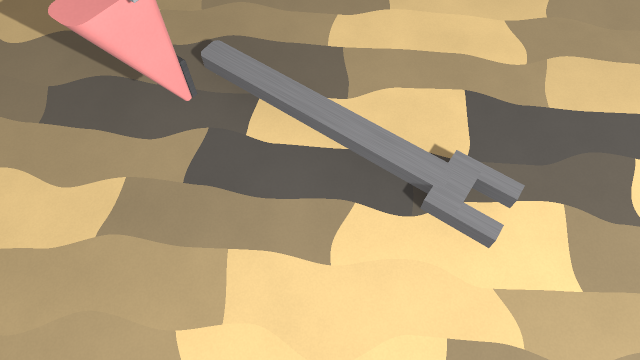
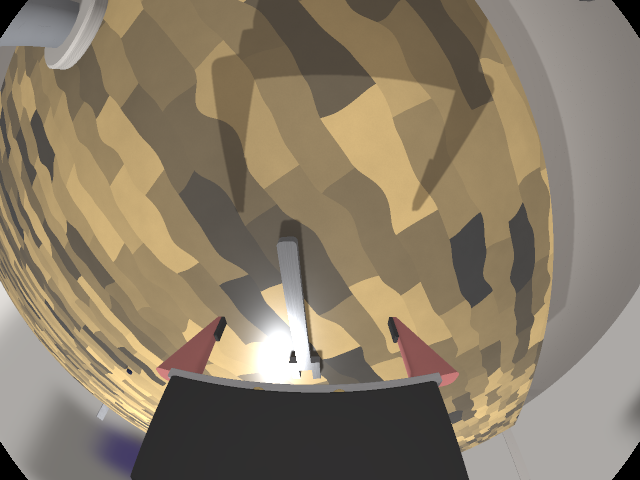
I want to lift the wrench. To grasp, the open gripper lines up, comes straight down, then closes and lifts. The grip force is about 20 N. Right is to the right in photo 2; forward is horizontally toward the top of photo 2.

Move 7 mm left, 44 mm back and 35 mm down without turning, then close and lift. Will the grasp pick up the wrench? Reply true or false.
true

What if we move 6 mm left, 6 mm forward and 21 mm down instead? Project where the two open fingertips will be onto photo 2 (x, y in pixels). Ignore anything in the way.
(225, 292) and (374, 292)

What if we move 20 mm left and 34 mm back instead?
(213, 348) and (352, 354)

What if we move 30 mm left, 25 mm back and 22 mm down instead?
(208, 319) and (337, 324)
